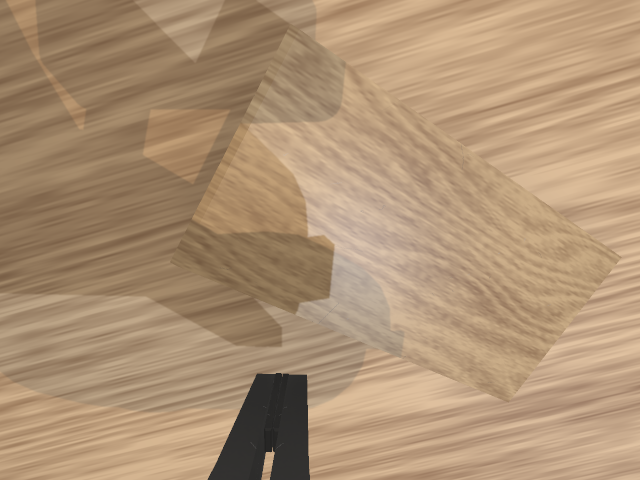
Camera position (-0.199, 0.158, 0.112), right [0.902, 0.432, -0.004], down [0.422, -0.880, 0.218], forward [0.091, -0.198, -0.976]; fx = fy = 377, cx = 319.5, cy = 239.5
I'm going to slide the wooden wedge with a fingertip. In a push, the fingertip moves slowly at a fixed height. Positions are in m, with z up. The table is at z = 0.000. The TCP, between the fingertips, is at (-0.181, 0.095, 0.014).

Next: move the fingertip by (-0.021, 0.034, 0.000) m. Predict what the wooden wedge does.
It slides, and turns clockwise by about 15° (seen from above).
